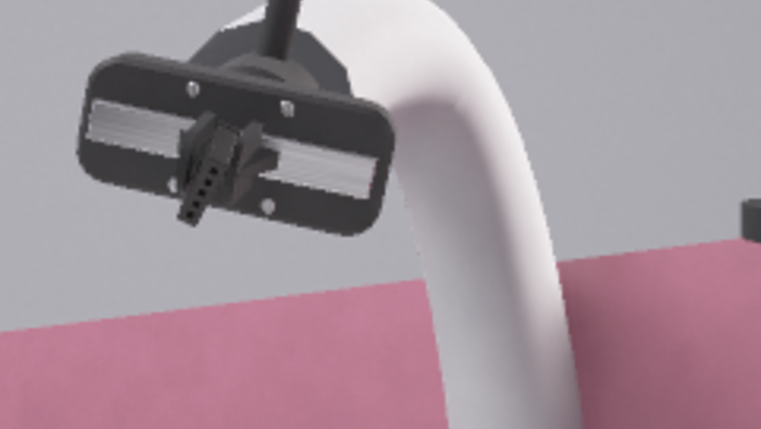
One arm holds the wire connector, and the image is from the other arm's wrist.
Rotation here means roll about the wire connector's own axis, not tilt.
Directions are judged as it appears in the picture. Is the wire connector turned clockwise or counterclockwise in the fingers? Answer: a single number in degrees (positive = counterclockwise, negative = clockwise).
-17.8
